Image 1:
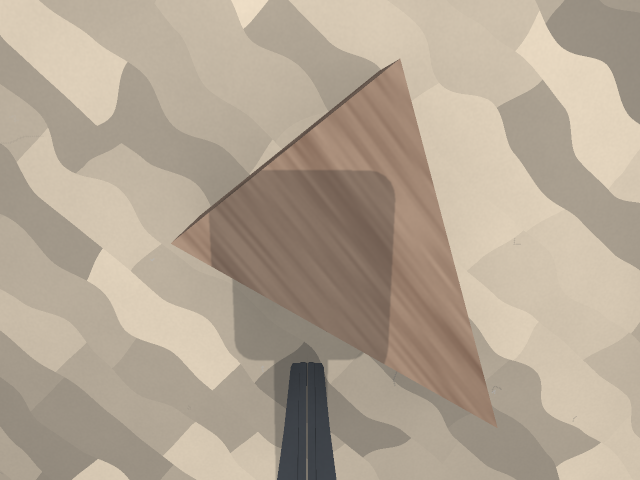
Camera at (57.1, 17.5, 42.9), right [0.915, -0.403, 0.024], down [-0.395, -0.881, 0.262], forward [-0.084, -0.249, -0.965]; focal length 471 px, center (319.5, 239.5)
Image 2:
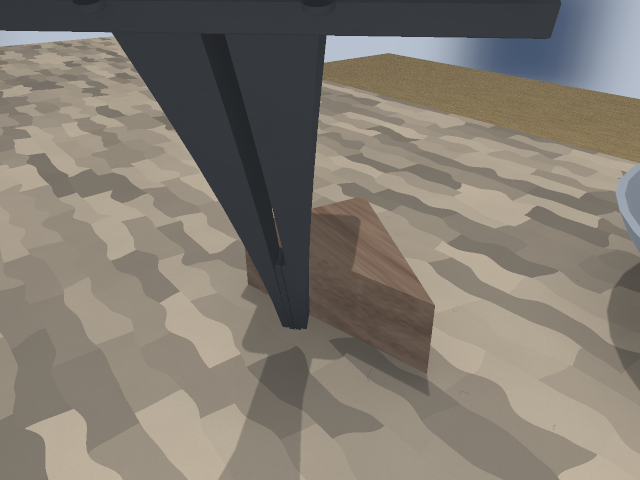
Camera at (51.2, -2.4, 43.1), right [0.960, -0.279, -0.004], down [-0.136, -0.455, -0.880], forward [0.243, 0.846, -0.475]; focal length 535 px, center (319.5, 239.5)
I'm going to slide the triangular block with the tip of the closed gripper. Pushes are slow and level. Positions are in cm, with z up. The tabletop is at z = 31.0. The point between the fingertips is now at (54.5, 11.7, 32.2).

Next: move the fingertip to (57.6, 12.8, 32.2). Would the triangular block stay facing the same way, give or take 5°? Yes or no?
No

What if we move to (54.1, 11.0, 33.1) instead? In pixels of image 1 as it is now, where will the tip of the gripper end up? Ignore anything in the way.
(303, 418)

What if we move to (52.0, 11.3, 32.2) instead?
(227, 414)

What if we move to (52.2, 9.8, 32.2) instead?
(260, 456)

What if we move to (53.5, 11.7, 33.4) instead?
(269, 412)

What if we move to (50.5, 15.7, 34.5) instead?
(38, 341)

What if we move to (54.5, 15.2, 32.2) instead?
(246, 247)
